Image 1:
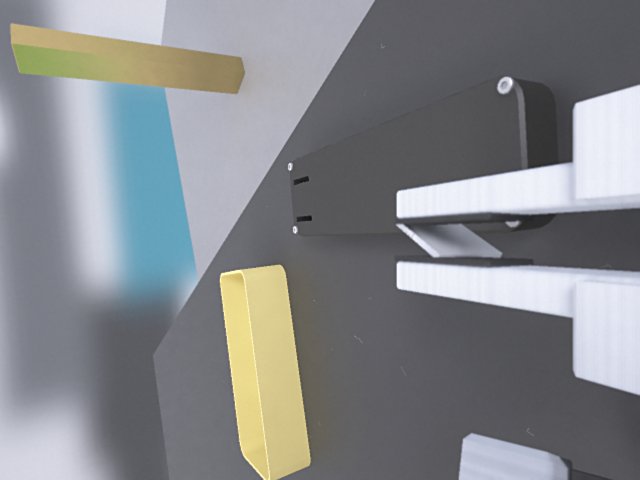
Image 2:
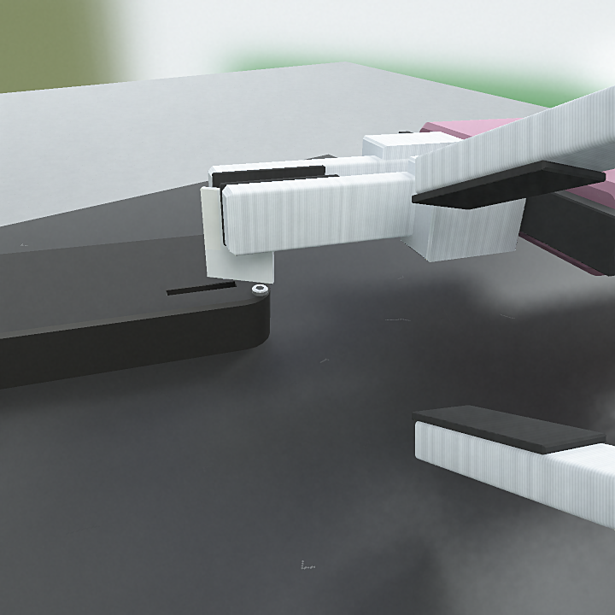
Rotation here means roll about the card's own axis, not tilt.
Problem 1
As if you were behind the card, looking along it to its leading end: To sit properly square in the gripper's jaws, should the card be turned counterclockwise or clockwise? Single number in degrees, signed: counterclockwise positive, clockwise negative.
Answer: 31
